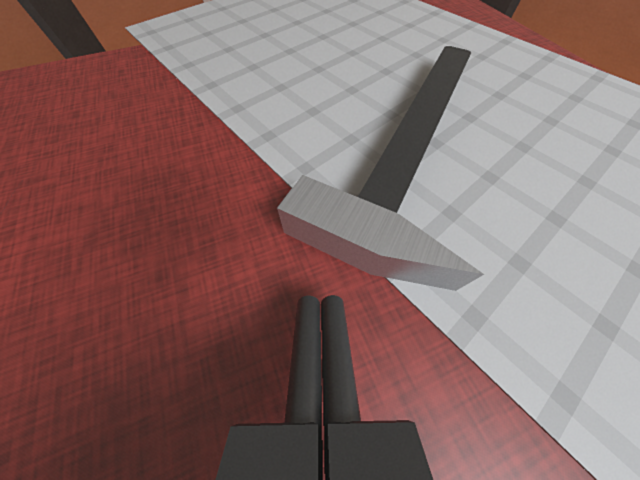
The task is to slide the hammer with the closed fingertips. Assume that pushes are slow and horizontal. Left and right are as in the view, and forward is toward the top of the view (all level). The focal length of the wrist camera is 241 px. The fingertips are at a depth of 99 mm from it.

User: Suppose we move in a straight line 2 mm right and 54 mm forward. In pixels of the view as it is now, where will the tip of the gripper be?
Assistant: (324, 201)

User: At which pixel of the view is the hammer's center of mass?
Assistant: (365, 216)

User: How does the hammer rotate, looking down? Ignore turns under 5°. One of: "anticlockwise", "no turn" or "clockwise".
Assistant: clockwise
